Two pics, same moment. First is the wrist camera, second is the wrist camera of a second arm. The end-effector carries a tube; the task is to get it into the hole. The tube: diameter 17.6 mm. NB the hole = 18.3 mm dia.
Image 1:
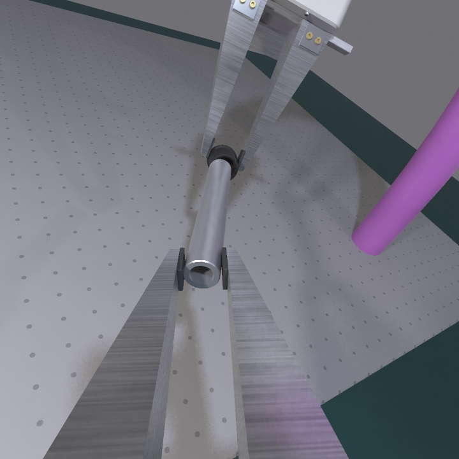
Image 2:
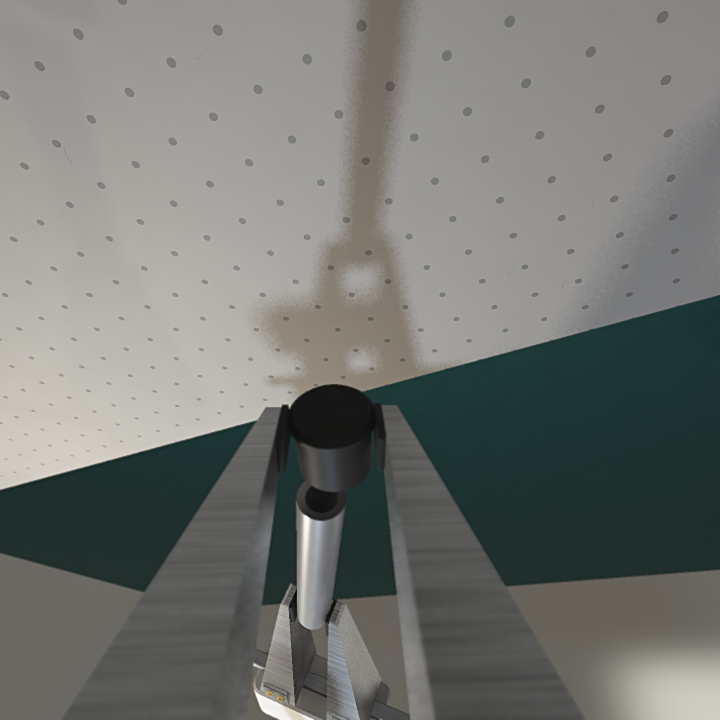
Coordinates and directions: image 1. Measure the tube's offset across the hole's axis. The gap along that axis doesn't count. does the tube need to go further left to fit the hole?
no
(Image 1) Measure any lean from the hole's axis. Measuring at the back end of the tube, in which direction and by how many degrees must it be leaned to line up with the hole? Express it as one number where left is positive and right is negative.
-9°
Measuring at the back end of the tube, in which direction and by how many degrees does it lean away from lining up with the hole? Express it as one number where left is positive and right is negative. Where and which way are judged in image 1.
+9°
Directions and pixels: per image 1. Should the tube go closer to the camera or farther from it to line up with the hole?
Farther
